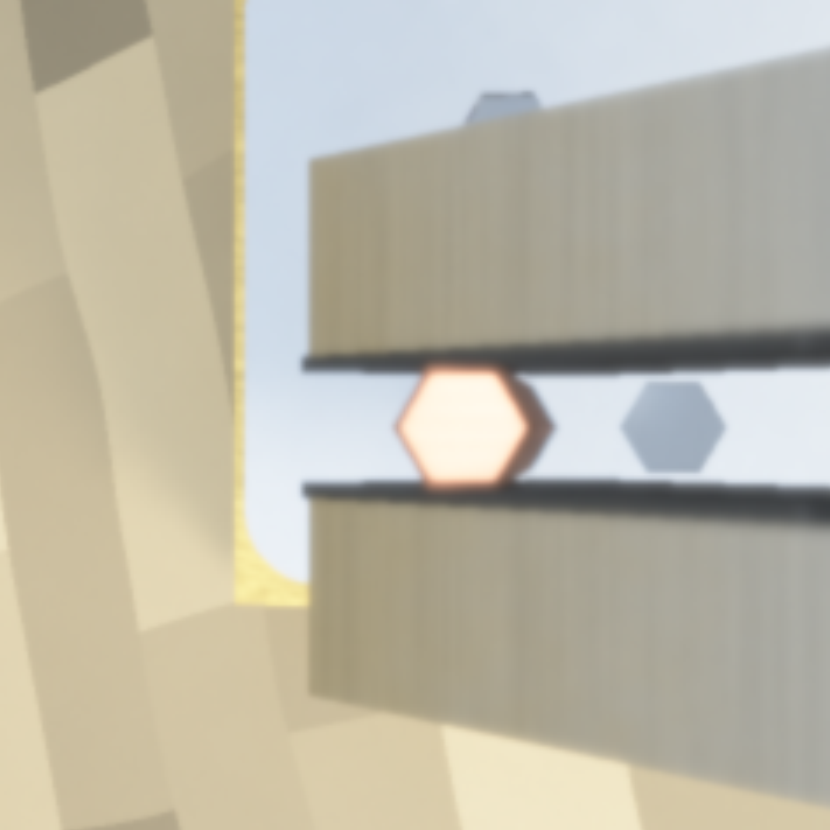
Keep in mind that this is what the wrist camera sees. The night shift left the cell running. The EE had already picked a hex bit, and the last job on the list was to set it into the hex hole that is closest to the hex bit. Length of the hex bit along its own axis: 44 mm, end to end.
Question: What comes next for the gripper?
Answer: It's lined up and straight, so guide it straight in.
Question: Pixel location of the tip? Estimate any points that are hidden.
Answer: [503, 427]
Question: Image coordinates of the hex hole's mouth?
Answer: [506, 427]
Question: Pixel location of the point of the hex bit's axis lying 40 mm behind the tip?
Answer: [468, 427]
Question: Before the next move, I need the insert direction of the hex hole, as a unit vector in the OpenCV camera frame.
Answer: [0.26, 0.00, 0.96]
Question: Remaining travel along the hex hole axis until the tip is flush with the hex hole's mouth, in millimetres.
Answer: Hard to tell when looking along the axis: probably 0 to 9 mm. A side view would settle it.
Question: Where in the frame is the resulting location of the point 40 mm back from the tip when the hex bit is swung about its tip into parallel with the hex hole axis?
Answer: [467, 429]
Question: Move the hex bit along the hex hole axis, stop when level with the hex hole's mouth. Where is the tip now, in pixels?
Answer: [506, 426]
